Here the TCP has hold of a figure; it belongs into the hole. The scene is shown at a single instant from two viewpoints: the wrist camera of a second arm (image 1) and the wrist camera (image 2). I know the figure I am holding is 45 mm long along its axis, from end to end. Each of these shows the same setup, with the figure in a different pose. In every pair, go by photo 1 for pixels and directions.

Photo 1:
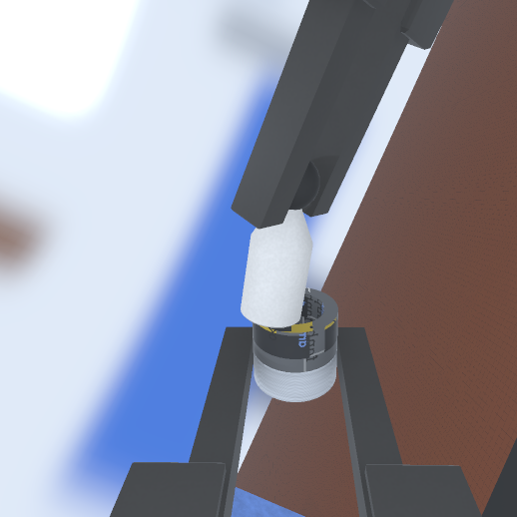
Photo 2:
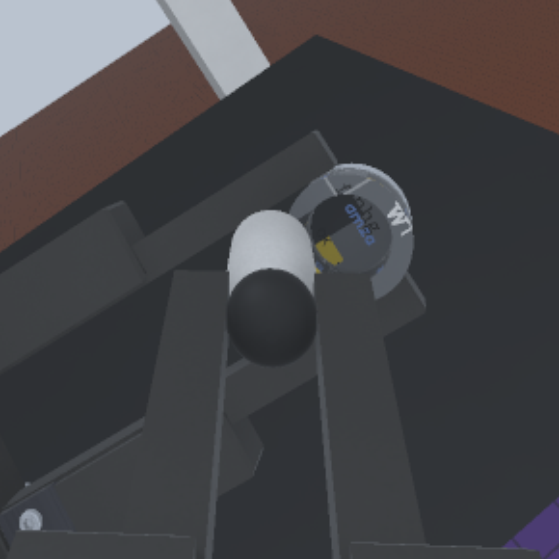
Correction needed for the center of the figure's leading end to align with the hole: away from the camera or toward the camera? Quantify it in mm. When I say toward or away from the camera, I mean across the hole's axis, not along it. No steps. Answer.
14 mm away
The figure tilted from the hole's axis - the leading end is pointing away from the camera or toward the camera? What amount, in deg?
5° toward
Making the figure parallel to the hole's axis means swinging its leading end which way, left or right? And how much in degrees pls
9° right
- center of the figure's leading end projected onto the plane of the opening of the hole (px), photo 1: x=270, y=333

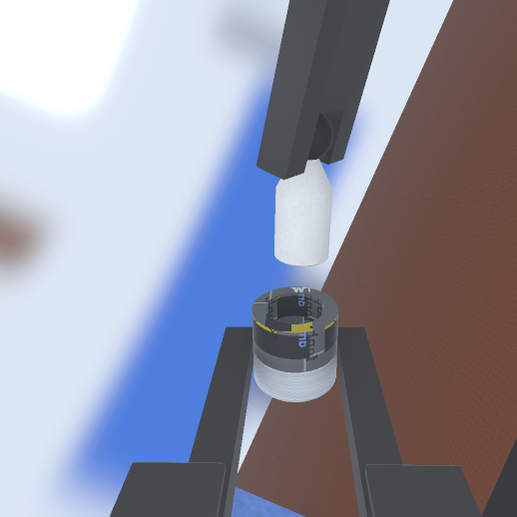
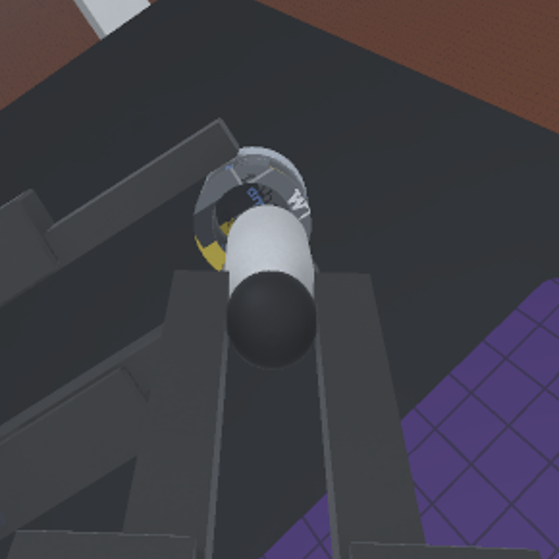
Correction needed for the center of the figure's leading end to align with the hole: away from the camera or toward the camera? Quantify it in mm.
3 mm toward
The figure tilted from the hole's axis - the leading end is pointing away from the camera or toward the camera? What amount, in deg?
0°
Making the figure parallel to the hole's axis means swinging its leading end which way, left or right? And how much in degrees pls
2° right
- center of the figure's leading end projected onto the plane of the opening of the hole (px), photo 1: x=301, y=302

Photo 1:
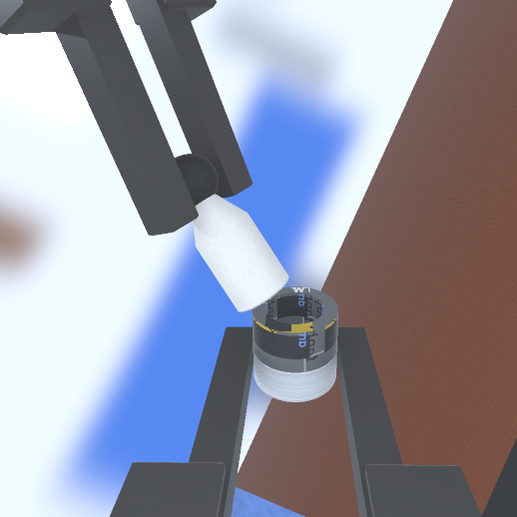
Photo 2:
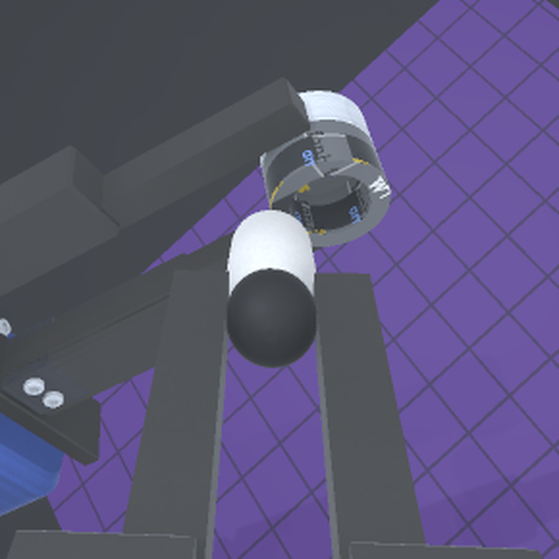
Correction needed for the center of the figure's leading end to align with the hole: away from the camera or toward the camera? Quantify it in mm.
12 mm away
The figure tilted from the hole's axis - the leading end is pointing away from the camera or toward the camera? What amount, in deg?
14° toward
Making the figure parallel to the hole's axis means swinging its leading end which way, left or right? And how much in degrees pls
32° left
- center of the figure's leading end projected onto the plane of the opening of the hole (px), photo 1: x=265, y=330

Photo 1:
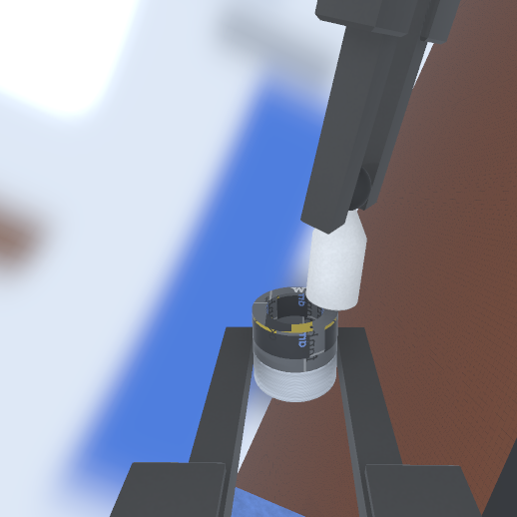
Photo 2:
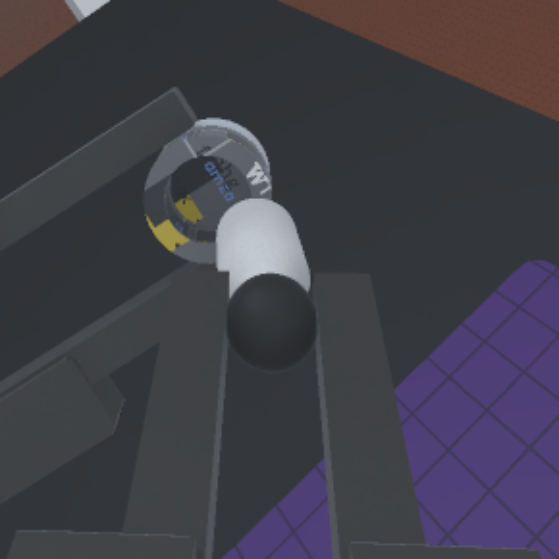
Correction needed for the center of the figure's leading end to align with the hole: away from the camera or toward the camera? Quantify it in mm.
5 mm toward
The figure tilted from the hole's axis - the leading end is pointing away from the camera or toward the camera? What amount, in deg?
1° toward
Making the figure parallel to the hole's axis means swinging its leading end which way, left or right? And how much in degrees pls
5° right
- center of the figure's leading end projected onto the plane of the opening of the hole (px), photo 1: x=331, y=300

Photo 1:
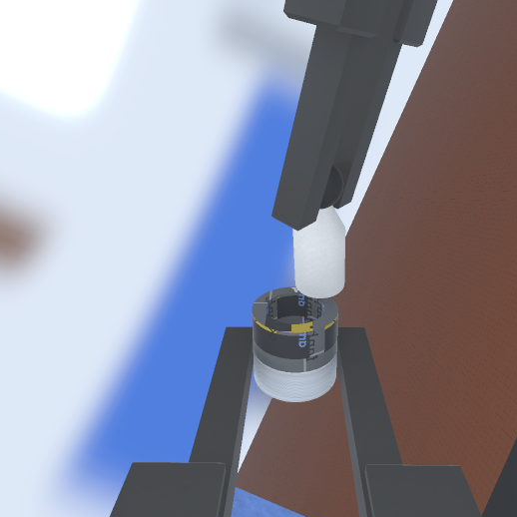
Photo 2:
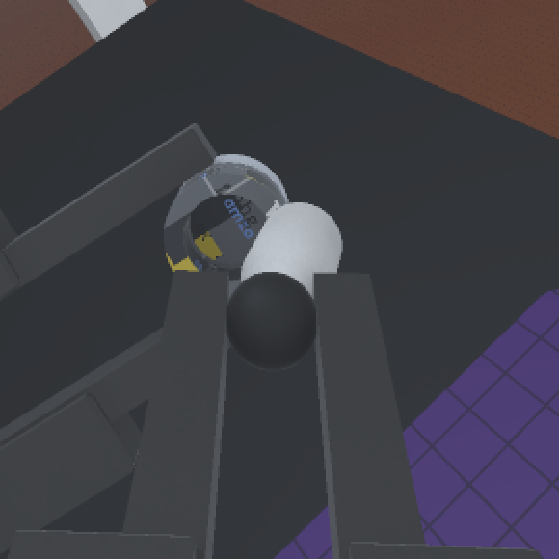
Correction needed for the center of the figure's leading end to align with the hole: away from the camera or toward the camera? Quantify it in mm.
13 mm toward
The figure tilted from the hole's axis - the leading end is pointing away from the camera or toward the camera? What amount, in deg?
10° away
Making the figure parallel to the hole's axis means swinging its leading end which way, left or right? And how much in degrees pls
2° left
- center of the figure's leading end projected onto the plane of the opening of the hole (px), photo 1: x=319, y=287

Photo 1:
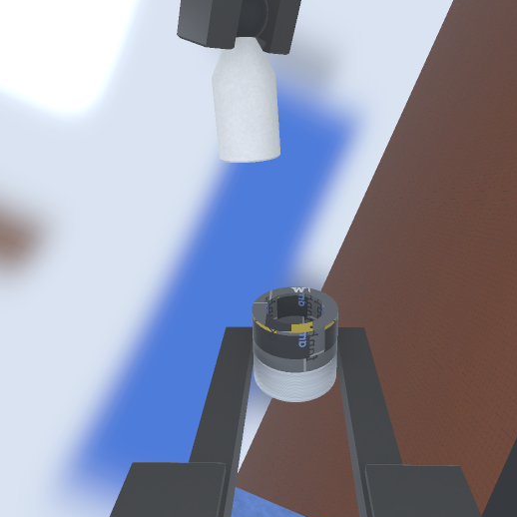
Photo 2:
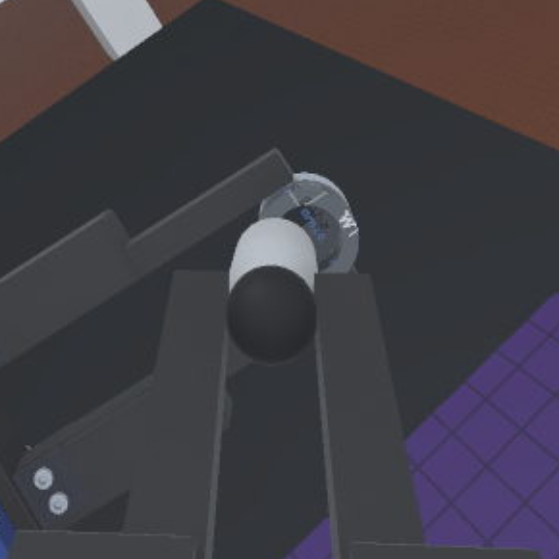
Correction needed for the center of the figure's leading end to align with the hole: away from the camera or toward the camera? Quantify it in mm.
2 mm away
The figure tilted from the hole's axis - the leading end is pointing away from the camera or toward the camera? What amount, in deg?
1° toward
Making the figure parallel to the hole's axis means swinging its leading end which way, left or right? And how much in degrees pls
3° left
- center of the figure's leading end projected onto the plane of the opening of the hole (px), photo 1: x=255, y=311
